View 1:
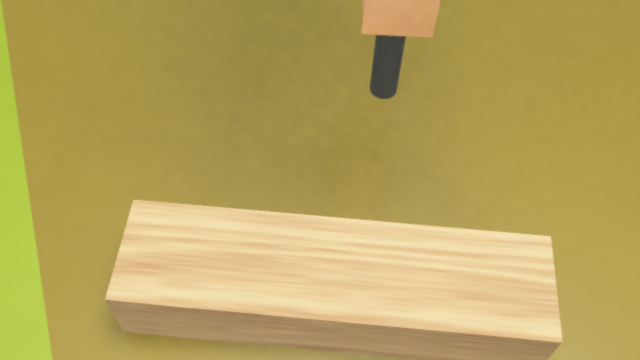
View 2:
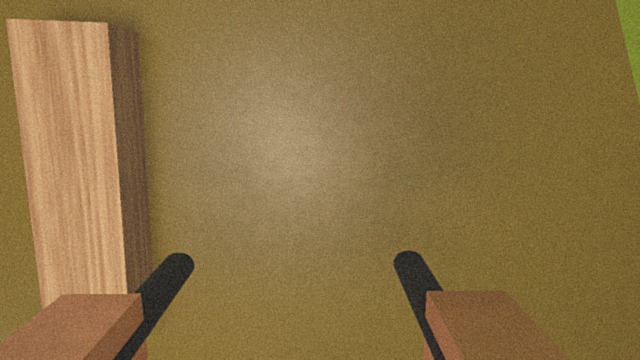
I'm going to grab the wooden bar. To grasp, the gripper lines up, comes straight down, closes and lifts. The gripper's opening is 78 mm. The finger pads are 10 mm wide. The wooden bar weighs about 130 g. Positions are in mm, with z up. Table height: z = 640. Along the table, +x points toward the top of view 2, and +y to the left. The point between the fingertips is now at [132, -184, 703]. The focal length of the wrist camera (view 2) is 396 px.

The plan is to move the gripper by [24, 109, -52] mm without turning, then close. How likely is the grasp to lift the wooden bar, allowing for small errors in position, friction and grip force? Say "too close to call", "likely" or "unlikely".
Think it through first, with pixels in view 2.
Open fingertips: [10, 176] and [163, 175]
Their height above the table: 11 mm
Way in: clear.
The fingers overlap it by 20 mm from their tips.
Width at the pads: 42 mm
Once gripped, the pads press on it head-on.
Weight: about 130 g
Center of mass: [93, 197], 10 mm horizontally from the middle of where it's gripped
The pads can hold that.
Answer: likely

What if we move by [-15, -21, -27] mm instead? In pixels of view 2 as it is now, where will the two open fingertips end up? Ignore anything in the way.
[259, 268] and [424, 267]

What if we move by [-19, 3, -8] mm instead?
[197, 295] and [379, 294]

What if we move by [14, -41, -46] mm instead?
[302, 199] and [457, 198]

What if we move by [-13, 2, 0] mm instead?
[193, 292] and [386, 290]

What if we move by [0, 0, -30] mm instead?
[215, 236] and [380, 234]
